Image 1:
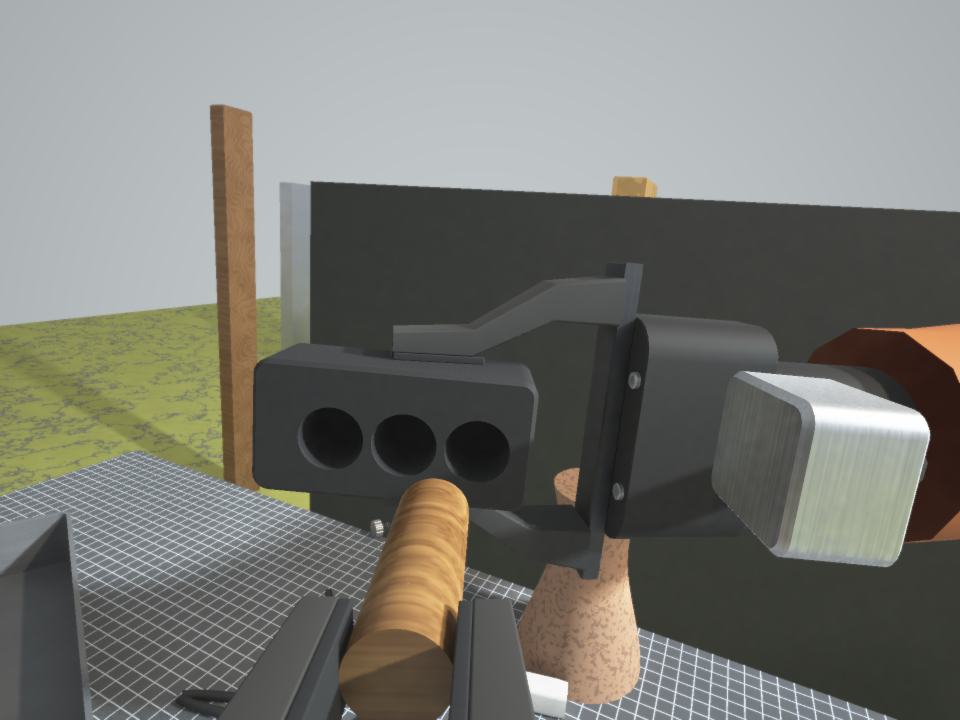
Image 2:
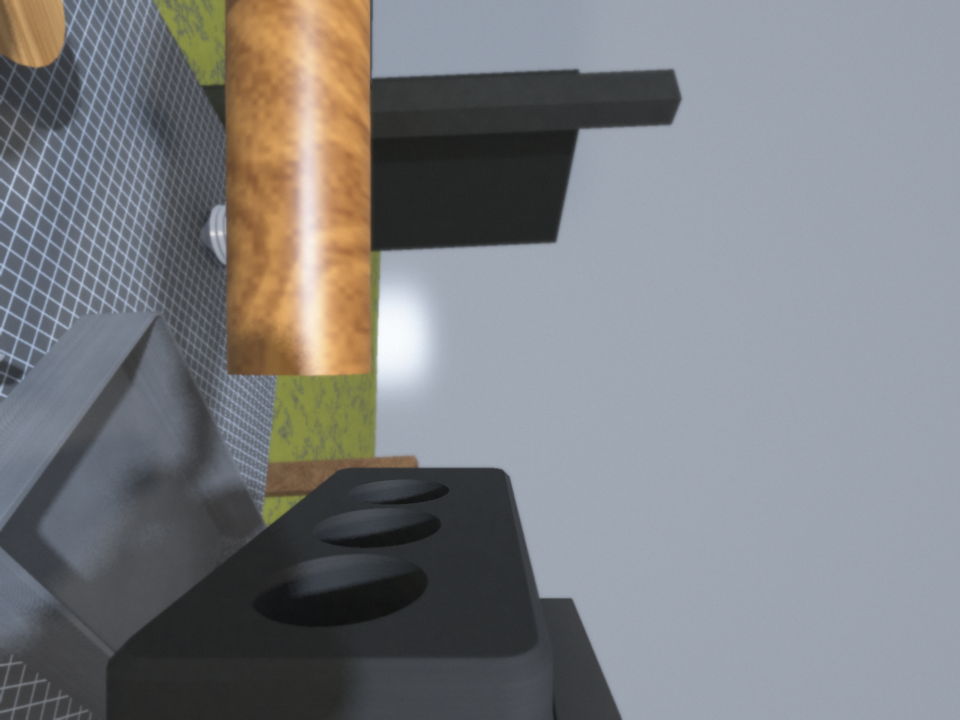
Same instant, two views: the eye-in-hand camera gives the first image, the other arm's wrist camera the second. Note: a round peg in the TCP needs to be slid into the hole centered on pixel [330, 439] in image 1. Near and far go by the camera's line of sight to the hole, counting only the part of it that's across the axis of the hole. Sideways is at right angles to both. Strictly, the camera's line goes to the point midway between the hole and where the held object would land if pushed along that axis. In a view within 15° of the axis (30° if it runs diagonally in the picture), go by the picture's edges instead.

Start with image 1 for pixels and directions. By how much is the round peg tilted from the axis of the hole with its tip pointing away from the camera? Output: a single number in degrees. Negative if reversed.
0
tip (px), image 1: x=433, y=511
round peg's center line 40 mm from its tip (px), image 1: x=407, y=634
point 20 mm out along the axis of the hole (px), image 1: x=304, y=468
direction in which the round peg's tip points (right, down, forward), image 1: [0.02, -0.19, 0.98]
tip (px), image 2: x=301, y=373
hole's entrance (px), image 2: x=399, y=490
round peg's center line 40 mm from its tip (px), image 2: x=300, y=25
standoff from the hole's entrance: 20.9 mm
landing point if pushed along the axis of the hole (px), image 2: x=301, y=553
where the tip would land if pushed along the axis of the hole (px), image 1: x=441, y=474
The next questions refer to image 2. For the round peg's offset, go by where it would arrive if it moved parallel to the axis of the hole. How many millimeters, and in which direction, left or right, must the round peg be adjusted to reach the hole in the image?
13.1 mm, right
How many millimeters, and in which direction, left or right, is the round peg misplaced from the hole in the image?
13.1 mm, left
